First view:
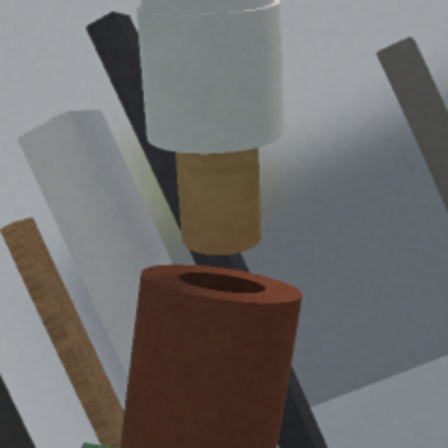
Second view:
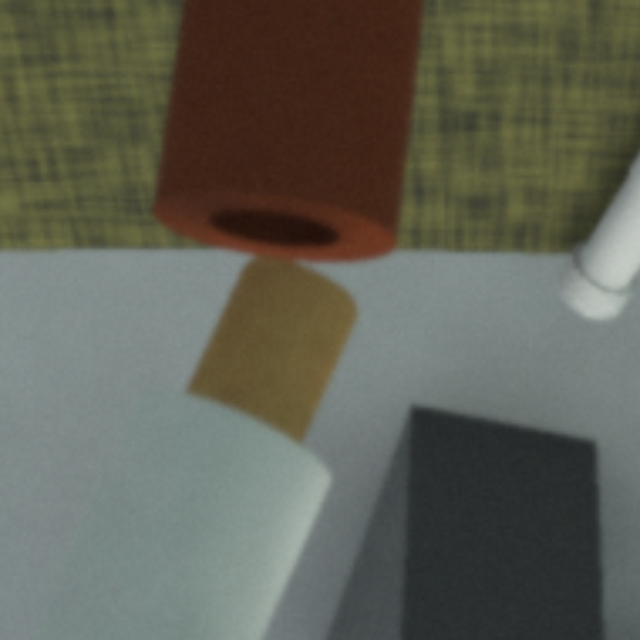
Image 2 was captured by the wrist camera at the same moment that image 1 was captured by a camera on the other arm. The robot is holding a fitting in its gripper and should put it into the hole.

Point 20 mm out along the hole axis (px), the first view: [243, 128]
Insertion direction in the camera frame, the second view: [0.15, -0.99, 0.03]
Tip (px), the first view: [222, 240]

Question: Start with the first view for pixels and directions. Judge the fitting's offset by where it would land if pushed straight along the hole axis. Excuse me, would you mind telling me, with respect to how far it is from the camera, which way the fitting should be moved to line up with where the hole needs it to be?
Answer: Nearer the camera

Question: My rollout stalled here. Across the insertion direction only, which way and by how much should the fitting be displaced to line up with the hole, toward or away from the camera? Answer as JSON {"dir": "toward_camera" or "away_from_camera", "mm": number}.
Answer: {"dir": "toward_camera", "mm": 3.2}
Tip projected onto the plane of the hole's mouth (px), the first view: [216, 277]

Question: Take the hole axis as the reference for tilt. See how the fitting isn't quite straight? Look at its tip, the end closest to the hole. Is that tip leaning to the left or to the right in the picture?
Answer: Right

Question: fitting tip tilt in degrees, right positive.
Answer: 10
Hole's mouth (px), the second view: [274, 229]
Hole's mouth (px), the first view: [222, 282]
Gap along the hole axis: 5.0 mm
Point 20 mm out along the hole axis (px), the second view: [241, 459]
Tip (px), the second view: [302, 287]
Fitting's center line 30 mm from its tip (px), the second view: [156, 609]
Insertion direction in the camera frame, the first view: [-0.13, 0.96, 0.27]

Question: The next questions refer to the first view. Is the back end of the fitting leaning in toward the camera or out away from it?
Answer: toward
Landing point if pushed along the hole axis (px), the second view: [310, 230]

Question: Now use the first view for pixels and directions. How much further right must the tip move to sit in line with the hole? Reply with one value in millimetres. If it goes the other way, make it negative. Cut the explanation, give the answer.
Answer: +0.8

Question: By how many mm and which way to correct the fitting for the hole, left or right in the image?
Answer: 0.8 mm right
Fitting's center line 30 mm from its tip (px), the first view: [208, 12]

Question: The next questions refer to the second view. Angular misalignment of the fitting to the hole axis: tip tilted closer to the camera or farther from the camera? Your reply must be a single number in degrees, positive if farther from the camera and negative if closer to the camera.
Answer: +8

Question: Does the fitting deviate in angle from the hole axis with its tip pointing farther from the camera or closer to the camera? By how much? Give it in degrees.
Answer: Farther, 8 deg
